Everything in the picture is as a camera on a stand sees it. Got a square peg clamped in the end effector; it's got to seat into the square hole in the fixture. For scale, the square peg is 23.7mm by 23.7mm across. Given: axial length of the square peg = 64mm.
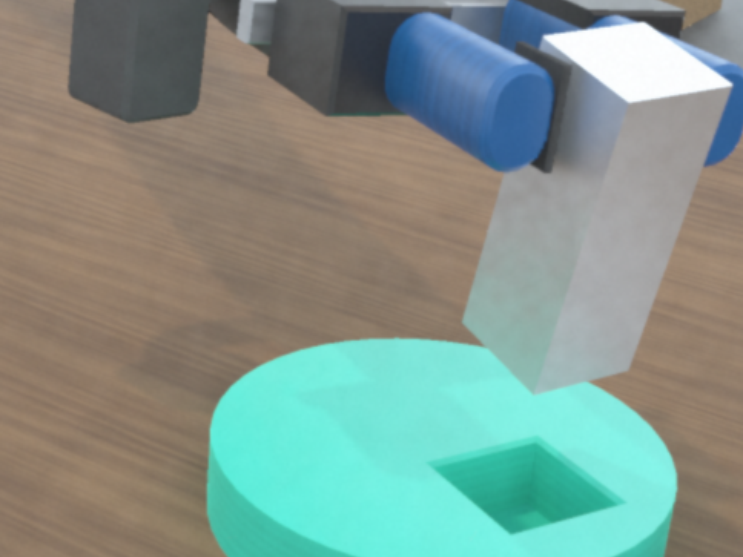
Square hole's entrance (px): (524, 482)
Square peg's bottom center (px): (544, 346)
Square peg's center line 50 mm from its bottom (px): (614, 129)
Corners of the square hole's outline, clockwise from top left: (432, 463), (536, 438), (620, 501), (511, 531)
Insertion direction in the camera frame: [-0.05, 0.92, 0.40]
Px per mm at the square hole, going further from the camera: 2.5
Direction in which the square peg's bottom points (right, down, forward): [-0.14, 0.82, 0.56]
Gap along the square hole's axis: 29 mm
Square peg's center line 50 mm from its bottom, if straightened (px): (579, 105)
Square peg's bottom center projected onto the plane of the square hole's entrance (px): (525, 473)
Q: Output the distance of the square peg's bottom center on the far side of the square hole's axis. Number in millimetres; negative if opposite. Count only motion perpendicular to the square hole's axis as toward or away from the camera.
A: +3
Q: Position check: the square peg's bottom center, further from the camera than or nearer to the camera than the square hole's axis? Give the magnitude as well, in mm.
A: Further, 3 mm
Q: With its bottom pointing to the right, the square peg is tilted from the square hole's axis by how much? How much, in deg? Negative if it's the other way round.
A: -8
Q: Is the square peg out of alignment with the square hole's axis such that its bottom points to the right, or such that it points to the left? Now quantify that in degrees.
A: Left, 8°
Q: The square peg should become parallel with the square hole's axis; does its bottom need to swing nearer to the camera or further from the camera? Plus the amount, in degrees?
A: Nearer, 10°
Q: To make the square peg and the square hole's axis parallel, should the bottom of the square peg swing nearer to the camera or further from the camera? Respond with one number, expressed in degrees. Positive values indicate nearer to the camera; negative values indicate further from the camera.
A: +10
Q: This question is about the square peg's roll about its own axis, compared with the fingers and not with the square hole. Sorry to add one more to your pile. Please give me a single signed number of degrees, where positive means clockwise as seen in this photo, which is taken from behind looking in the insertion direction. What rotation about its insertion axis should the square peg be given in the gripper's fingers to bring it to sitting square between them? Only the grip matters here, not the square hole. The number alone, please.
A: 8
